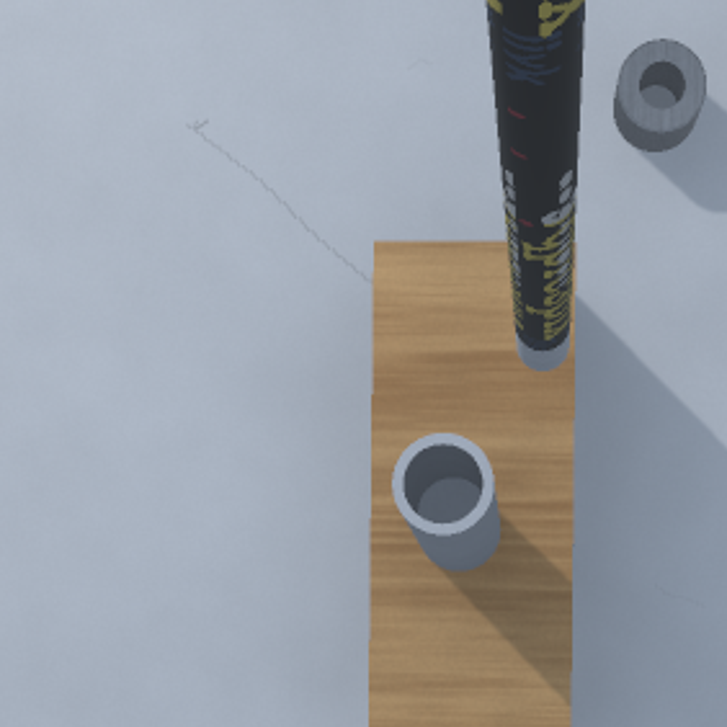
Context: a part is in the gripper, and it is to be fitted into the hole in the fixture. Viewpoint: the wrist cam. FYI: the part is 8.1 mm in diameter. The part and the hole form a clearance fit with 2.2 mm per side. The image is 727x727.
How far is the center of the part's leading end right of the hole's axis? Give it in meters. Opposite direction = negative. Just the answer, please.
0.0155
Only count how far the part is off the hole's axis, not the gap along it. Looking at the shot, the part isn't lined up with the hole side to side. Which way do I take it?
Left
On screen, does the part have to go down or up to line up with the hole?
Down
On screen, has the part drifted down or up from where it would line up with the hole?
Up
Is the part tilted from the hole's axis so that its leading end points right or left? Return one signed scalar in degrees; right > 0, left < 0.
0.7
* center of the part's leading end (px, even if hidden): (543, 346)
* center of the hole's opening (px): (443, 483)
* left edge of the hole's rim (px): (403, 484)
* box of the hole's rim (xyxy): [403, 444, 482, 523]
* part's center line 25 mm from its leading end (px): (542, 303)
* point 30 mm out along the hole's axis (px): (431, 450)
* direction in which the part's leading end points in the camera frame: [0.03, 0.00, 1.00]
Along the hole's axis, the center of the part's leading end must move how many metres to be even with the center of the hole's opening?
Hard to tell when looking along the axis: roughly 0.0000 to 0.0170 m. A side view would settle it.
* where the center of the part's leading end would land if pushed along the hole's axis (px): (542, 348)
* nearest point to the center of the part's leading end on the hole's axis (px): (442, 482)
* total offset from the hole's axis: 0.0261 m
